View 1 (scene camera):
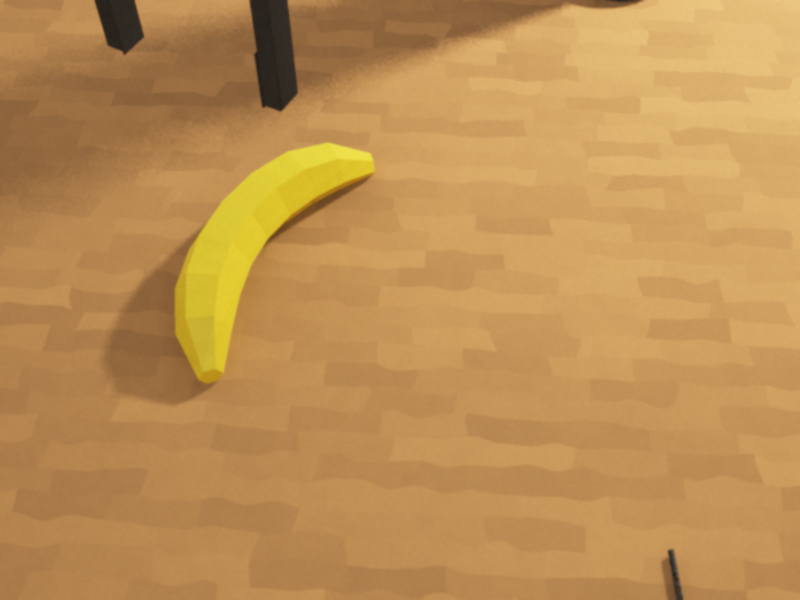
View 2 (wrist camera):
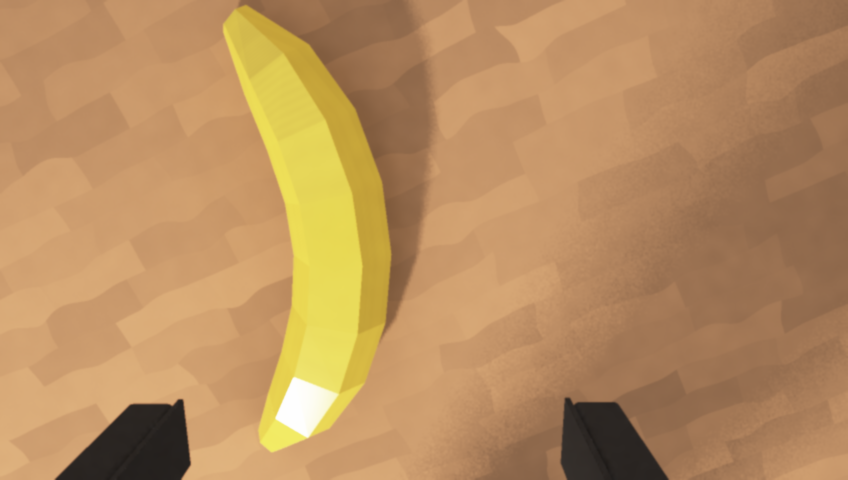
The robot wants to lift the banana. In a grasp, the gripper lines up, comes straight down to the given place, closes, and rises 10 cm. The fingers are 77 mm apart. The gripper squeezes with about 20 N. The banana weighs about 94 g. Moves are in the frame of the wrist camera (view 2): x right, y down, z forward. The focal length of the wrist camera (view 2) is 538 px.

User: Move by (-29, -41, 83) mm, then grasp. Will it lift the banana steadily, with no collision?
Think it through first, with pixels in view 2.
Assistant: Open fingertips: (209, 237) and (423, 236)
Their height above the table: 10 mm
Way in: clear.
The fingers overlap it by 20 mm from their tips.
Width at the pads: 35 mm
Once gripped, the pads press on it head-on.
Weight: about 94 g
Center of mass: (320, 254), 8 mm horizontally from the middle of where it's gripped
The pads can hold that.
Answer: Yes.

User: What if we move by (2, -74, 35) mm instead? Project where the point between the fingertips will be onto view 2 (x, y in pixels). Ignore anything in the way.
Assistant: (394, 113)

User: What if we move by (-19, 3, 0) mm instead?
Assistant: (284, 444)

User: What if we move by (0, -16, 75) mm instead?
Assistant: (394, 307)

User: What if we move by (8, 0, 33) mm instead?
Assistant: (416, 387)

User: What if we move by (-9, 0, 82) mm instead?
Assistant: (372, 349)
